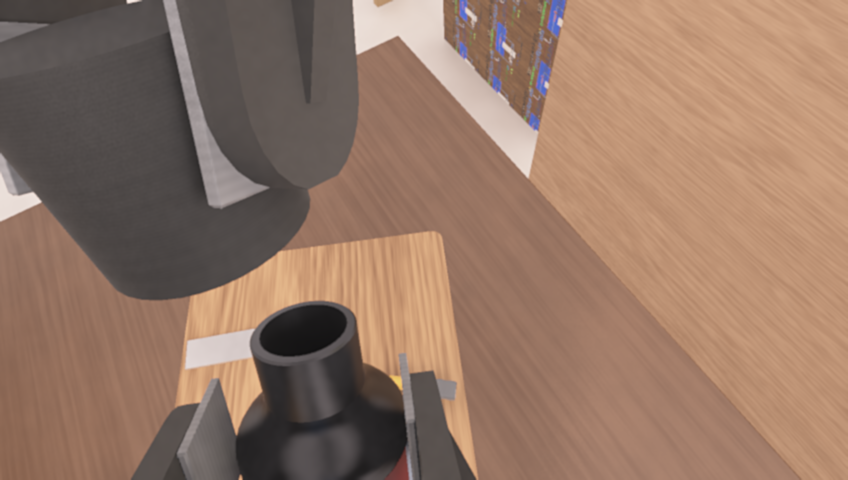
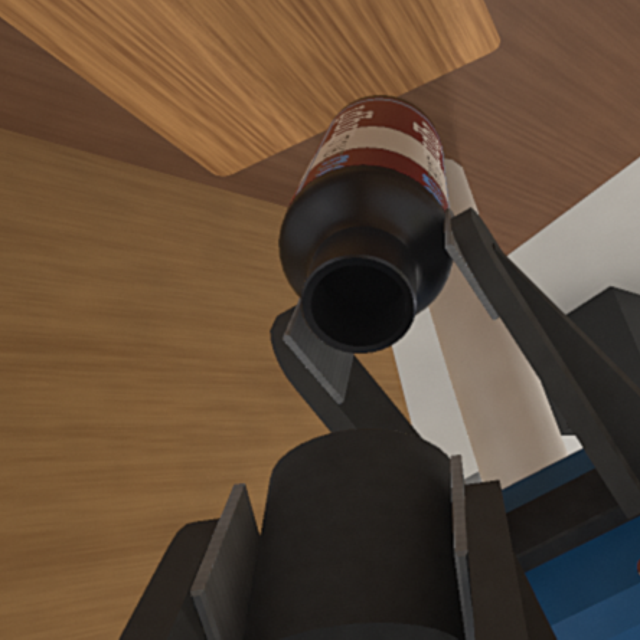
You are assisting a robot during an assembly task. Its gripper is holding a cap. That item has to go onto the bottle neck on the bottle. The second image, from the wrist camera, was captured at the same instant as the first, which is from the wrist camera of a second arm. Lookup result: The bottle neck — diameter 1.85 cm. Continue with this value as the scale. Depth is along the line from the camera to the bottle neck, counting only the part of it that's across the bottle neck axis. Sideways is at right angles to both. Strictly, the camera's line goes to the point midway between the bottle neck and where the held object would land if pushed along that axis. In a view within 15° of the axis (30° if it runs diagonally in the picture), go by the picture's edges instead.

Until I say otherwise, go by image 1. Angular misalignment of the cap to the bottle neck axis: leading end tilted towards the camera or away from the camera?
Away
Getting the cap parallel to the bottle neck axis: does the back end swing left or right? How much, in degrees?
11° right
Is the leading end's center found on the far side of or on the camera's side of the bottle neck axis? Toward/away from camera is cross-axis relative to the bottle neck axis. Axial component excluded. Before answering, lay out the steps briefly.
Image 1: leading end at (213, 227), bottle neck at (304, 328)
Image 2: leading end at (365, 481), bottle neck at (359, 307)
Let g be the gap along the axis, d the offset away from image 1's camera, and s the offset to the right in image 1
s ≈ -8.8 mm
In image 1 it looks 15.0 mm out along the axis: 0.83 g + 0.55 d + 0.03 s = 15.0
In image 2 it looks 4.7 mm across the axis (right is positive): -0.85 d + 0.52 s = 4.7
Solving: g = 25.6 mm, d = -10.9 mm
=> Camera's side
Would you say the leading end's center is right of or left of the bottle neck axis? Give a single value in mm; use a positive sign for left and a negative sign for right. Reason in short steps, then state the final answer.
Leading end at (213, 227), bottle neck at (304, 328)
Gap along the axis ≈ 25.6 mm
Pushed straight on, it lands at (257, 384)
Its miss has a component of 57.7 px left
Scale that way ≈ 6.56 px/mm
Offset = 57.7 / 6.56 = 8.8 mm
=> 8.8
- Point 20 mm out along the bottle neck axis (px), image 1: (281, 224)
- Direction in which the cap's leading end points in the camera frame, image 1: [0.16, 0.76, 0.63]
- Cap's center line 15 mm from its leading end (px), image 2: (360, 589)
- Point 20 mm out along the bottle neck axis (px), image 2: (347, 376)
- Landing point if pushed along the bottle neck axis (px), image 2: (375, 376)
